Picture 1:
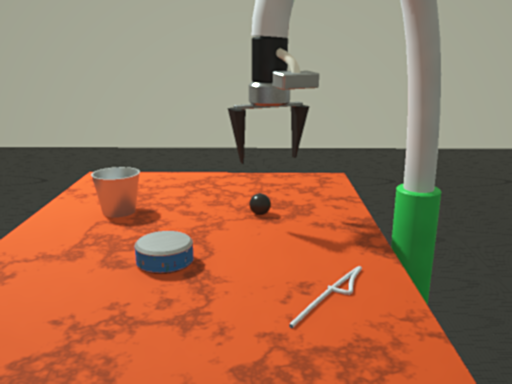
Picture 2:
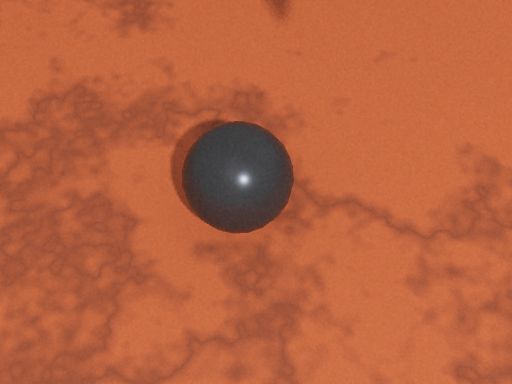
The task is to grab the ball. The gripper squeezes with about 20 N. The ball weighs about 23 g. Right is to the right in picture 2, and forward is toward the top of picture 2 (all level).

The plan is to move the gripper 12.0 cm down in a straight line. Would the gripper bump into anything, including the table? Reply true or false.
true
